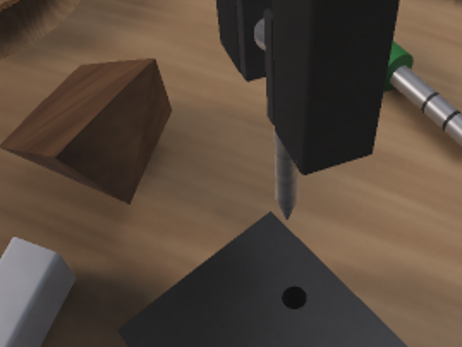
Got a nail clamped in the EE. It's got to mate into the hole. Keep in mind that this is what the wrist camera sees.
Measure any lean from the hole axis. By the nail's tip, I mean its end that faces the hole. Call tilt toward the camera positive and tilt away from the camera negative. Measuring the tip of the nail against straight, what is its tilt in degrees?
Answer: +7.9°
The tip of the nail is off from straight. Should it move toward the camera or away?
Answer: away
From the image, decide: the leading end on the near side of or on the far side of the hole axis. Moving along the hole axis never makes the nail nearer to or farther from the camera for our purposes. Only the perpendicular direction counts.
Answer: far side
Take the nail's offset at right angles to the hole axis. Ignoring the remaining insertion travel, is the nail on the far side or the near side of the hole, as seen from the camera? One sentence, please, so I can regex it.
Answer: It is on the far side.
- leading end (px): (287, 218)
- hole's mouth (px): (294, 297)
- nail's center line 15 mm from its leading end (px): (286, 156)
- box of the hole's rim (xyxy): [281, 286, 306, 309]
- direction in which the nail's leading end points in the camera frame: [0.00, 0.53, 0.85]
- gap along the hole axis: 17.3 mm
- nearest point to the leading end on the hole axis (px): (292, 254)
